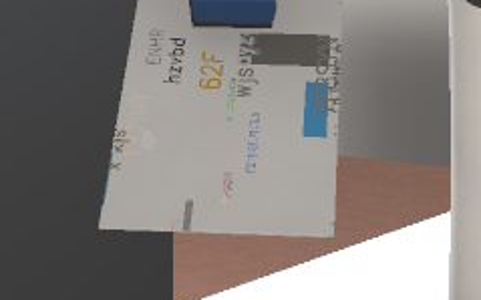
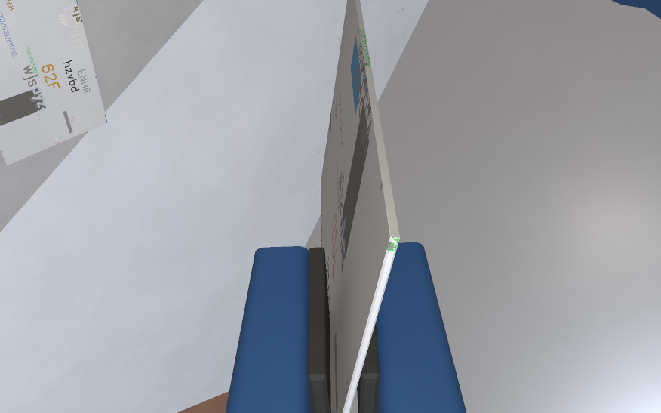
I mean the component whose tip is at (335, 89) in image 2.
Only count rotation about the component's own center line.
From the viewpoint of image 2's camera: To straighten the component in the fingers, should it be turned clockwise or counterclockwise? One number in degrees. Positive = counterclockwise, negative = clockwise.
10

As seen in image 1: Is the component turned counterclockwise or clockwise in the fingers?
Counterclockwise

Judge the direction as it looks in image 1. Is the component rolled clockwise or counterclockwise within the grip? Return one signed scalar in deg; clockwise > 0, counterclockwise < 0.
-10

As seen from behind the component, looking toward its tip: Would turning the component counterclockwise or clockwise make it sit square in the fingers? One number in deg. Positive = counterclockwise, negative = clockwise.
10
